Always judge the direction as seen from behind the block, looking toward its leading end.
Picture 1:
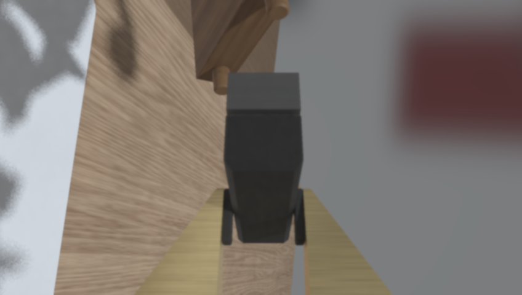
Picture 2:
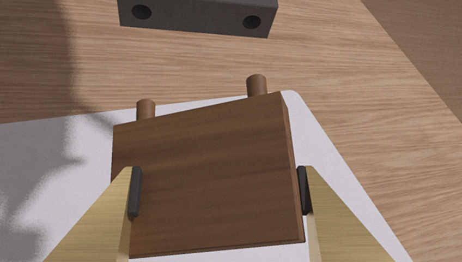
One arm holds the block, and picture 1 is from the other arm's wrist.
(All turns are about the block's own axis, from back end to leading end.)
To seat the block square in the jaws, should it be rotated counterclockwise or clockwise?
Clockwise
